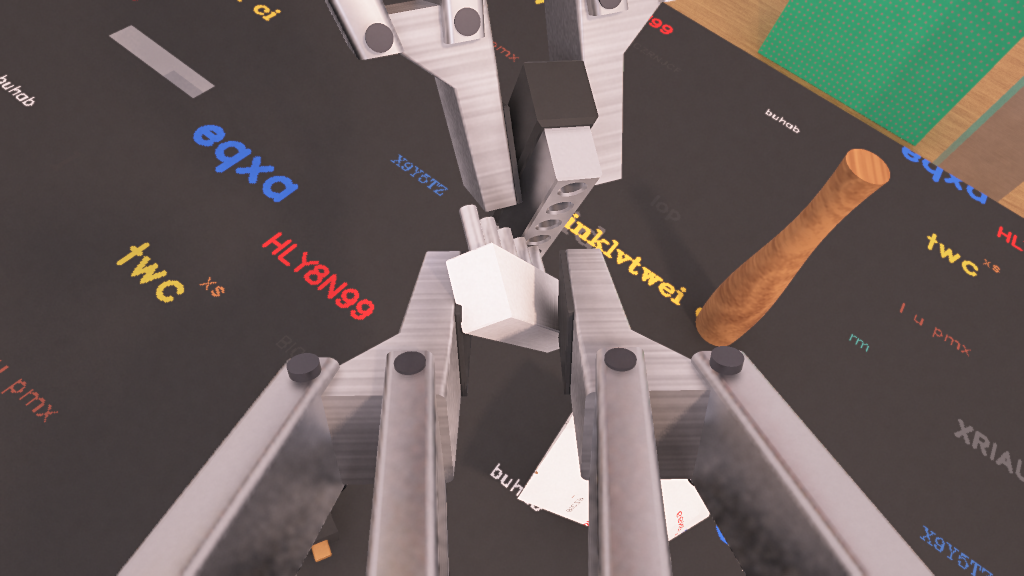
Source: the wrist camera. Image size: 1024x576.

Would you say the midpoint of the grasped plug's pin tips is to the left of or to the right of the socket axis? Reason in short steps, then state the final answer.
Leading end at (503,230), socket at (548,225)
Gap along the axis ≈ 0.5 mm
Pushed straight in, it lands at (502,228)
Its miss has a component of 45.8 px left
Scale that way ≈ 4.95 px/mm
Offset = 45.8 / 4.95 = 9.3 mm
=> left
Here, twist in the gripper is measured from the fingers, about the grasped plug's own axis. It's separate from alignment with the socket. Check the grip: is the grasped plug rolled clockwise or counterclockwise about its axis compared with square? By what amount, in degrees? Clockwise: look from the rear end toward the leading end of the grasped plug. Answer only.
counterclockwise, 23°
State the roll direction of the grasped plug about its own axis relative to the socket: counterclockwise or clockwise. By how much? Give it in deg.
counterclockwise, 36°
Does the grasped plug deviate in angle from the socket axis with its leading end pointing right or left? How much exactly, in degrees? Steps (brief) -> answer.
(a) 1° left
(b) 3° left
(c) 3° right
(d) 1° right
Leading end at (503,230)
20 mm back along its center line: (528,325)
If it were straight, that would be at (523,326)
The difference has a component of 5.3 px right
At about 5.23 px/mm, that's 5.3 / 5.23 = 1.0 mm
Its rear end leans asin(1.0 / 20) = 3° that way, so its leading end points left
=> b
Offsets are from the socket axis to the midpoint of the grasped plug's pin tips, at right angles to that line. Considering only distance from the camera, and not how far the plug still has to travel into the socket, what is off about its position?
It is too close to the camera
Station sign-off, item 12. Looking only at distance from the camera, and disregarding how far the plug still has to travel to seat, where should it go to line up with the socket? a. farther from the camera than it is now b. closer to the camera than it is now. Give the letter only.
a
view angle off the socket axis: 69°
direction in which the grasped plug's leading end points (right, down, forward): [-0.25, -0.93, 0.27]
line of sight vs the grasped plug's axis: 69°
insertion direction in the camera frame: [-0.20, -0.94, 0.28]
